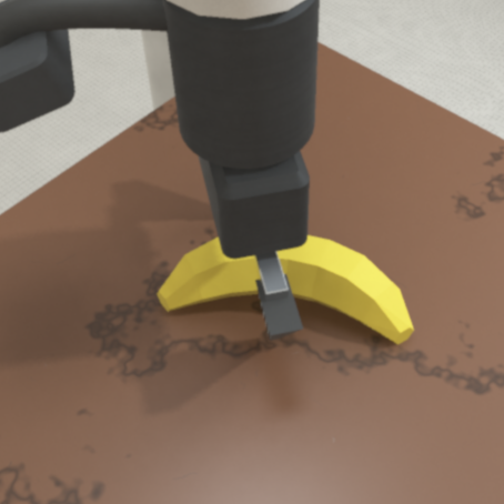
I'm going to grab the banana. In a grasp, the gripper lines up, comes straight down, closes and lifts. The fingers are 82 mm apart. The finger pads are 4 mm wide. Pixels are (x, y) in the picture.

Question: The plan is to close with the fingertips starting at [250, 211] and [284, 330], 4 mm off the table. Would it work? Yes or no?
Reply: Yes
